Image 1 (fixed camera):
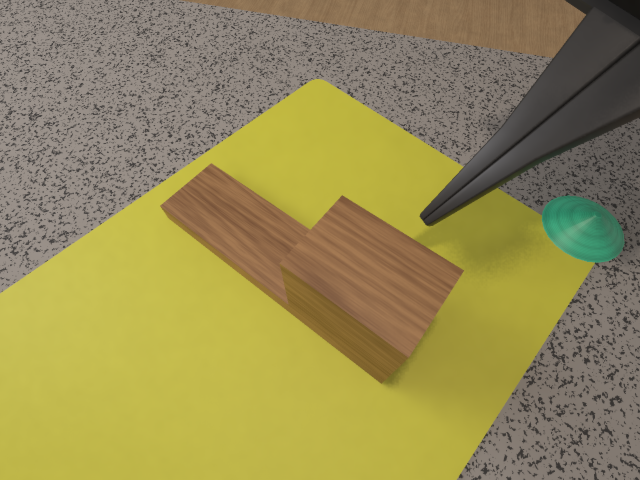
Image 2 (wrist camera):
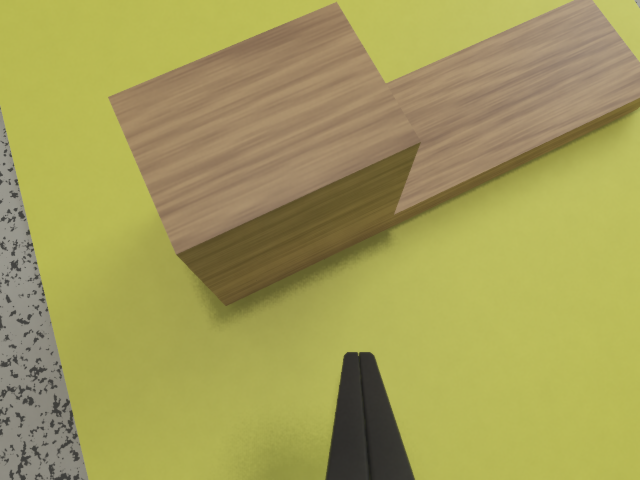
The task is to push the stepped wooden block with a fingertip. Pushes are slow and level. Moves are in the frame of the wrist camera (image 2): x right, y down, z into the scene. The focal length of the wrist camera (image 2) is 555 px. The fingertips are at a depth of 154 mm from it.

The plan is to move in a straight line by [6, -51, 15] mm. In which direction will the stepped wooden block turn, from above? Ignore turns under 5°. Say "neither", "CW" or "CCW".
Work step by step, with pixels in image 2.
The push goes from [358, 358] to [373, 181].
In image 2, it goes mostly up.
The center of mass is at [340, 154]. Projected to the push's height, it's at [341, 148].
The push's line passes right of the center of mass.
Pushing up, right of the center of mass, turns it counterclockwise.
Answer: CCW
